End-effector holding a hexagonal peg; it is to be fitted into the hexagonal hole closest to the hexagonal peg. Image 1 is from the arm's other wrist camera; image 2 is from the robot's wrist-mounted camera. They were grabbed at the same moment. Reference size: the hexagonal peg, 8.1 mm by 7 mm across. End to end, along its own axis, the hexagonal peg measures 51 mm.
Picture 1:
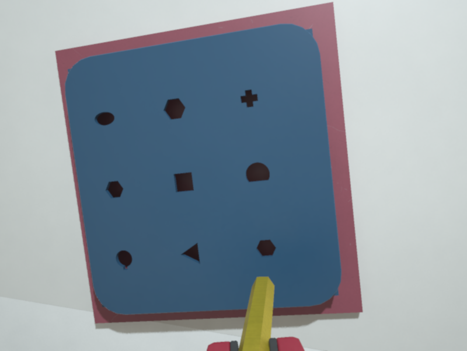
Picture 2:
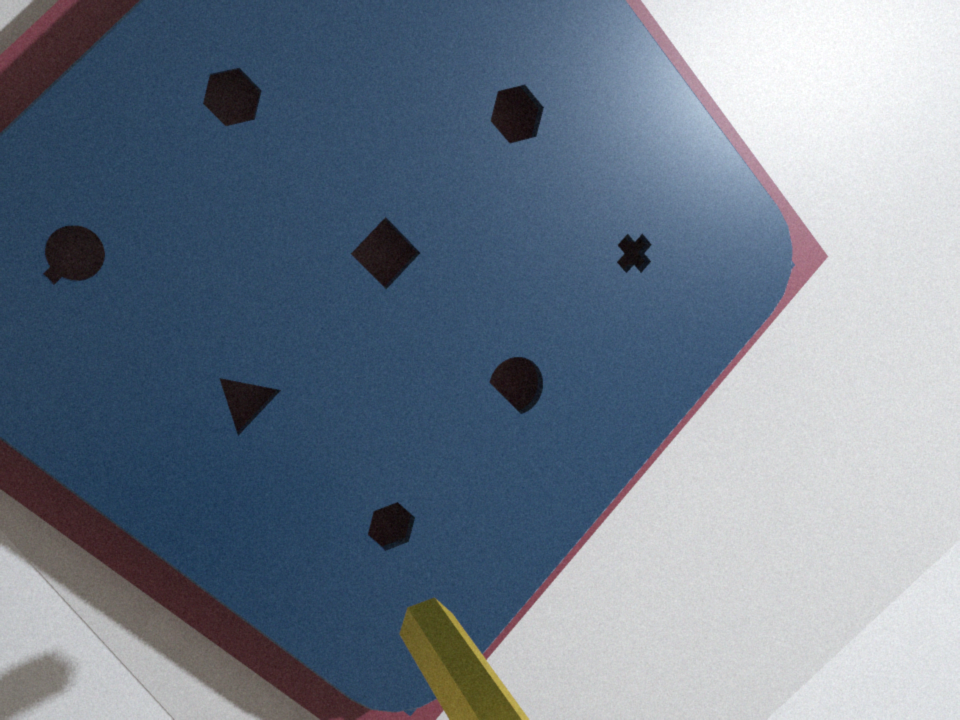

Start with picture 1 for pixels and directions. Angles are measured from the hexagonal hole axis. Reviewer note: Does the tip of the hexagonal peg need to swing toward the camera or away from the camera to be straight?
The tip needs to swing 2° away from the camera.
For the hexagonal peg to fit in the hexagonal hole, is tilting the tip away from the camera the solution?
Yes
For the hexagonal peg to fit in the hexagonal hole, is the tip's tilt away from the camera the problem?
No
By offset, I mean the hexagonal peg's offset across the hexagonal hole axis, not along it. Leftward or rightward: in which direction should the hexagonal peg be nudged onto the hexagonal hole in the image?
Leftward
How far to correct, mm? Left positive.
2.2 mm
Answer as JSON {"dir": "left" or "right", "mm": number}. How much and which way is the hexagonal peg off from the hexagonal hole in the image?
{"dir": "right", "mm": 2.2}
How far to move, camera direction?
5.0 mm toward the camera.
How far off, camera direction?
5.0 mm too far from the camera.
